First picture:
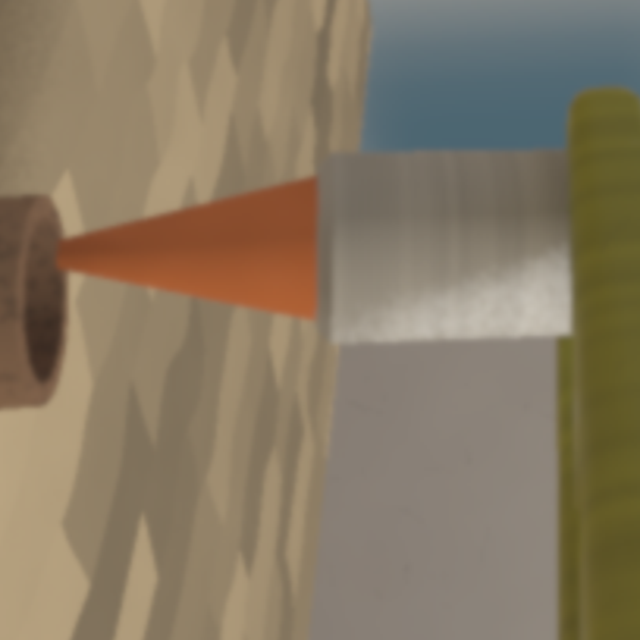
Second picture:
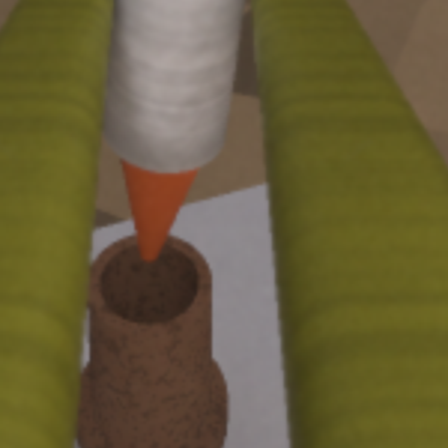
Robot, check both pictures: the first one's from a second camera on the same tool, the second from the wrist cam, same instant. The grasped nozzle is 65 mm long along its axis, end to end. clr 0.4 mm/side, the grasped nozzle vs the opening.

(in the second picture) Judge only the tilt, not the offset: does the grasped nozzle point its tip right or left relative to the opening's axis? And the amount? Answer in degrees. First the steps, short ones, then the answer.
Tip at [149, 254]
30 mm back along its center line: [175, 33]
If it were straight, that would be at [145, 32]
The difference has a component of 29.3 px right
At about 9.92 px/mm, that's 29.3 / 9.92 = 3.0 mm
Its rear end leans asin(3.0 / 30) = 6° that way, so its tip points left
So: 6° left

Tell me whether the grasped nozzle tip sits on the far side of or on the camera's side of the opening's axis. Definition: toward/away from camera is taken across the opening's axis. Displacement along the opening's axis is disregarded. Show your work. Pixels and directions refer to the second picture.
The second picture: tip at [149, 254], opening at [149, 281]
The first picture: tip at [59, 254], opening at [44, 298]
Let g be the gap along the axis, d the offset away from the second picture's camera, and s the offset to the right in the second picture
s ≈ 0.0 mm
In the second picture it looks 2.7 mm out along the axis: 0.67 g + 0.74 d = 2.7
In the first picture it looks 0.9 mm out along the axis: 0.97 g + 0.09 d + 0.22 s = 0.9
Solving: g = 0.6 mm, d = 3.1 mm
So: far side

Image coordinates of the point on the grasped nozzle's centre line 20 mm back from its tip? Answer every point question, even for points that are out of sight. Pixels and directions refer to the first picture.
[360, 246]

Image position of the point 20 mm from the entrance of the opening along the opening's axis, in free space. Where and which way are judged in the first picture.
[351, 277]

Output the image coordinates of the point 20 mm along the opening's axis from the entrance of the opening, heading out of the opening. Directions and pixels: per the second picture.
[147, 137]

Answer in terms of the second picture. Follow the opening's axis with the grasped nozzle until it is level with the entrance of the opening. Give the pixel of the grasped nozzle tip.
[149, 258]

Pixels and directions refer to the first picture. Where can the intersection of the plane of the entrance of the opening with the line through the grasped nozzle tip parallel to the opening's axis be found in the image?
[49, 254]

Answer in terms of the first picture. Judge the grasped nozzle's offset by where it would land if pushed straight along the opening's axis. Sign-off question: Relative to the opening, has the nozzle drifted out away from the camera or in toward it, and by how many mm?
Out away from the camera, 1.3 mm

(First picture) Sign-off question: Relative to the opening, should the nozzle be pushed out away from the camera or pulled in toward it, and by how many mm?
In toward the camera, 1.3 mm
